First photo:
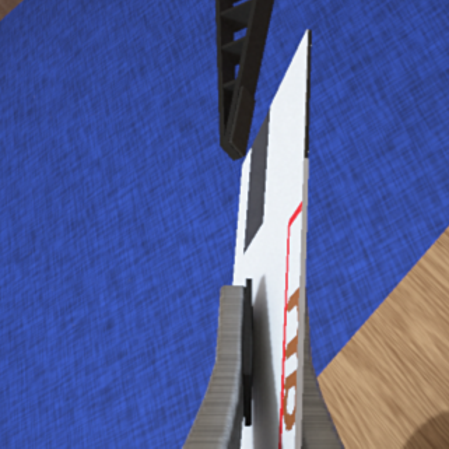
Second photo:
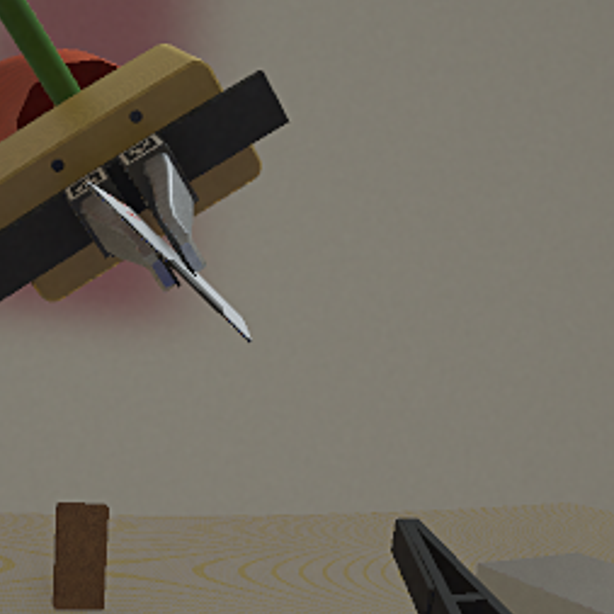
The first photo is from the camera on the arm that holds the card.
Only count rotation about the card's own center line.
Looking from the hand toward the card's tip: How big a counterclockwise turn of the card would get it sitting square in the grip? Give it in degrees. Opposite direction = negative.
14
